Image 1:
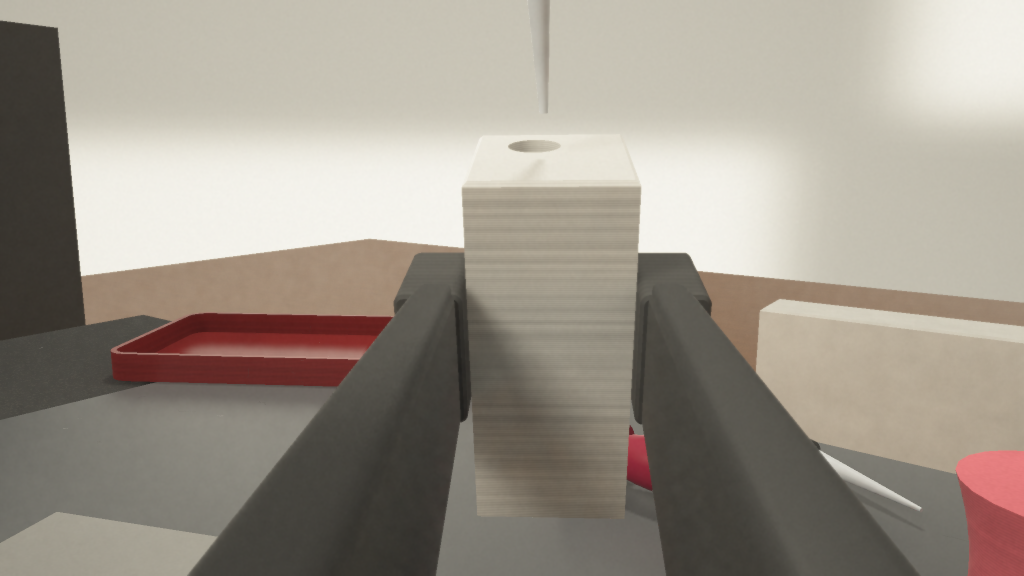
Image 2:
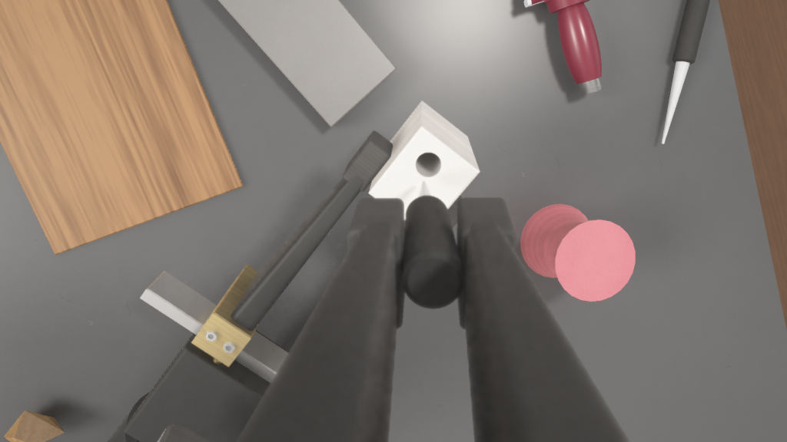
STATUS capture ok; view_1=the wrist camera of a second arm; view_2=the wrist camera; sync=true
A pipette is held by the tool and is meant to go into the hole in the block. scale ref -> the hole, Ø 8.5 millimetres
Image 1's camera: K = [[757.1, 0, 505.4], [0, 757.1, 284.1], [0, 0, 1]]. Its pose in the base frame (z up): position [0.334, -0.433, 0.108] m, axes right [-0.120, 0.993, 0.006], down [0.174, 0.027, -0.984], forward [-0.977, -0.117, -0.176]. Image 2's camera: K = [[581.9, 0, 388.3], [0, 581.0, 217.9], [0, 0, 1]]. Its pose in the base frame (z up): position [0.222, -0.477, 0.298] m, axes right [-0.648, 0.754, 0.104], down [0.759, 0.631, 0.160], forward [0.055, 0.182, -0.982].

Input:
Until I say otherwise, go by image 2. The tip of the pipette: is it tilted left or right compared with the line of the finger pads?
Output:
Left
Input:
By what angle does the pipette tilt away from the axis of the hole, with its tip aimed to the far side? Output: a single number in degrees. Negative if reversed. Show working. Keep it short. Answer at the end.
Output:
If it were straight, the pipette would be seen about 16° from end-on
It's seen about 11° from end-on
Its back end leans 16 - 11 = 5° to the near side, so its tip points to the far side
Answer: +5
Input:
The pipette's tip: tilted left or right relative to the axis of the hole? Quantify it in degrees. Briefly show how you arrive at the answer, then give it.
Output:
Tip at [423, 183]
50 mm back along its center line: [427, 223]
If it were straight, that would be at [424, 241]
The difference has a component of 4.0 px right
At about 4.19 px/mm, that's 4.0 / 4.19 = 1.0 mm
Its back end leans asin(1.0 / 50) = 1° that way, so its tip points left
Answer: 1° left
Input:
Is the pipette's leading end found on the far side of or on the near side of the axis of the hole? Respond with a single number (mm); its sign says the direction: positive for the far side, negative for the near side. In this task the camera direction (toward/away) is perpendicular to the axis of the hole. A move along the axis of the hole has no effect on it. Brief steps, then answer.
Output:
Image 2: tip at [423, 183], hole at [428, 164]
Image 1: tip at [543, 113], hole at [534, 146]
Let g be the gap along the axis, d the offset away from image 2's camera, and s the offset to the right in image 2
s ≈ -1.6 mm
In image 2 it looks 5.7 mm out along the axis: 0.25 g + 0.97 d + 0.02 s = 5.7
In image 1 it looks 4.9 mm out along the axis: 0.97 g - 0.19 d + 0.15 s = 4.9
Solving: g = 6.1 mm, d = 4.3 mm
Answer: +4.3
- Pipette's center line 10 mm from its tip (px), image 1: [540, 44]
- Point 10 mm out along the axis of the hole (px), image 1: [533, 82]
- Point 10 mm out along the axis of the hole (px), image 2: [428, 172]
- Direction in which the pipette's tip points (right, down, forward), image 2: [0.04, -0.25, 0.97]
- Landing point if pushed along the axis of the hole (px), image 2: [423, 177]
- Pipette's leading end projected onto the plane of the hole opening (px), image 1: [543, 152]
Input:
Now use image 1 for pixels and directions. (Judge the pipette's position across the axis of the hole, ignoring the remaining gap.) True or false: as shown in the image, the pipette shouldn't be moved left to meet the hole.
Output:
False
